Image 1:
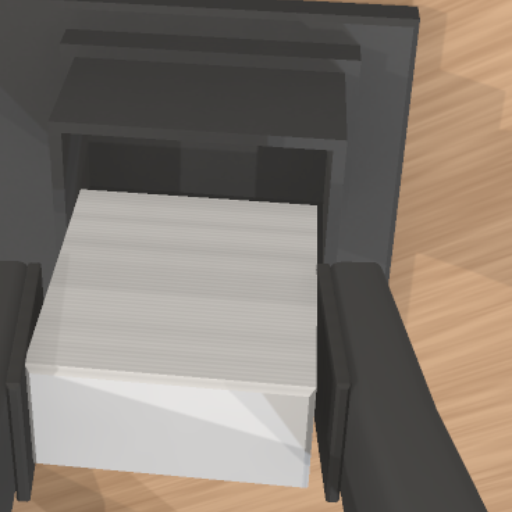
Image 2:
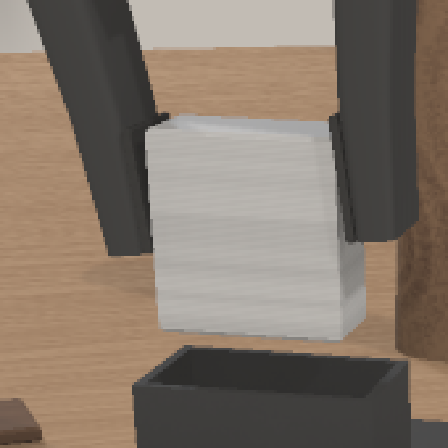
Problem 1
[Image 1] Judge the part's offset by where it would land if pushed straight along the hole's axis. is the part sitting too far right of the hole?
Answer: yes
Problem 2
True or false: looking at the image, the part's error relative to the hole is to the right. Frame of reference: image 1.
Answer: True
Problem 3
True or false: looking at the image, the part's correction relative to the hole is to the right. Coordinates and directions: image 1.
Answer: False
